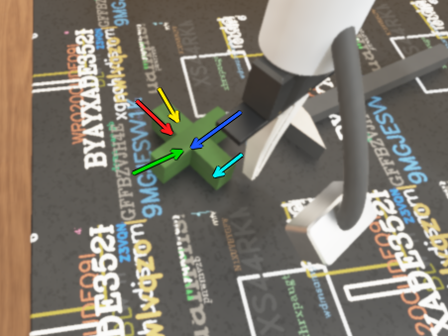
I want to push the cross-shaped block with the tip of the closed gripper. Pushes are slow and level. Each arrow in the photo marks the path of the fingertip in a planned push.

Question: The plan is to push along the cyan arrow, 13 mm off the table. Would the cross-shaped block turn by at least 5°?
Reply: Yes.
